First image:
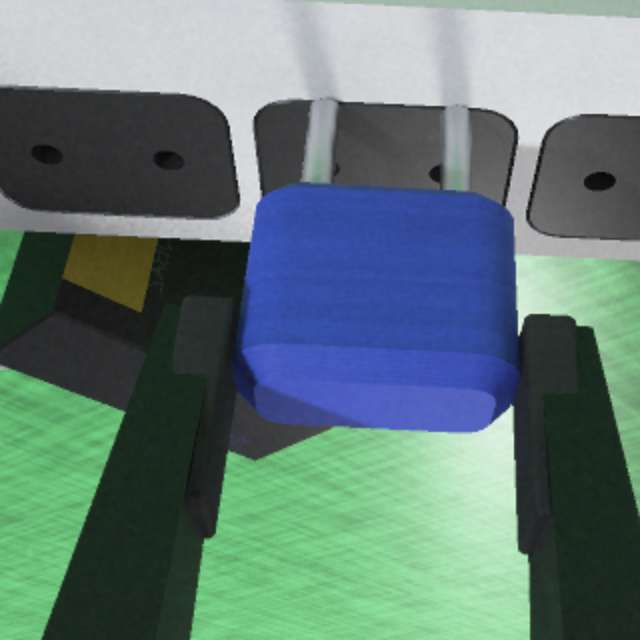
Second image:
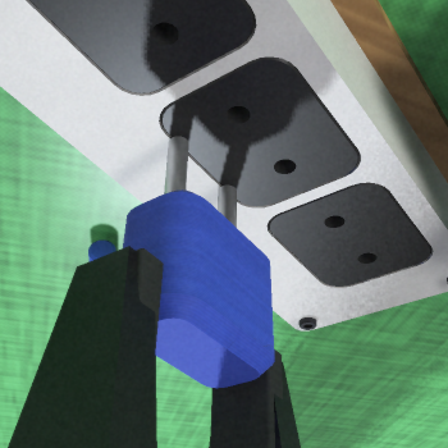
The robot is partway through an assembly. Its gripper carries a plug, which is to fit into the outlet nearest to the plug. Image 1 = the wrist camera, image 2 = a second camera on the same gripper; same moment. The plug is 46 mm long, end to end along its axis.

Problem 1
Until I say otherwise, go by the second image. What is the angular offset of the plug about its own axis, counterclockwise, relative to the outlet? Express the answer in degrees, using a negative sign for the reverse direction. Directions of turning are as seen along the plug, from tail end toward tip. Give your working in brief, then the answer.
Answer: Across its tip, its midline runs from (196, 169) to (211, 163)
Matched to the outlet, that would run from (196, 170) to (211, 163)
So it's rolled about 1° clockwise
Final answer: -1
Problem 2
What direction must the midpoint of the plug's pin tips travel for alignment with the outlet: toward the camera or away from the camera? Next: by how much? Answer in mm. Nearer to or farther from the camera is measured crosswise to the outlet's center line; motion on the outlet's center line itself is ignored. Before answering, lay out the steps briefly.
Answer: The second image: tip at (204, 166), outlet at (262, 142)
The first image: tip at (391, 109), outlet at (384, 171)
Let g be the gap along the axis, d the offset away from the second image's camera, and s the offset to the right in the second image
s ≈ -12.8 mm
In the second image it looks 5.0 mm out along the axis: 0.72 g + 0.7 d + 0.04 s = 5.0
In the first image it looks -9.0 mm out along the axis: 0.79 g - 0.33 d + 0.51 s = -9.0
Solving: g = 0.1 mm, d = 7.8 mm
Final answer: toward, 7.8 mm
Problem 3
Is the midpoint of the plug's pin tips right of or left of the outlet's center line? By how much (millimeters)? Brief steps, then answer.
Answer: Tip at (204, 166), outlet at (262, 142)
Gap along the axis ≈ 0.2 mm
Pushed straight in, it lands at (204, 166)
Its miss has a component of 58.3 px left
Scale that way ≈ 4.56 px/mm
Offset = 58.3 / 4.56 = 12.8 mm
Final answer: left, 12.8 mm
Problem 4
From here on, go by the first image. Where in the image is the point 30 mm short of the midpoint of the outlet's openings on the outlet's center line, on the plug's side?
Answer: (374, 343)
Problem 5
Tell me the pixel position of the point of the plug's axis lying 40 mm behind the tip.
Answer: (377, 361)
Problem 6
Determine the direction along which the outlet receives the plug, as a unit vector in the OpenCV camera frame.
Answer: [0.03, -0.77, 0.63]
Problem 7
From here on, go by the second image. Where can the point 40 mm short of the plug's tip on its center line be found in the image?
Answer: (198, 326)
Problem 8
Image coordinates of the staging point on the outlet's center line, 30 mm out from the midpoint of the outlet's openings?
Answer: (266, 258)
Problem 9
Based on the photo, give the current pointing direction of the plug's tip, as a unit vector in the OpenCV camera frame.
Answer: [0.02, -0.77, 0.64]
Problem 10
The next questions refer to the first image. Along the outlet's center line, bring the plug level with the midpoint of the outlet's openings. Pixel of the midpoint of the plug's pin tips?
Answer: (391, 108)
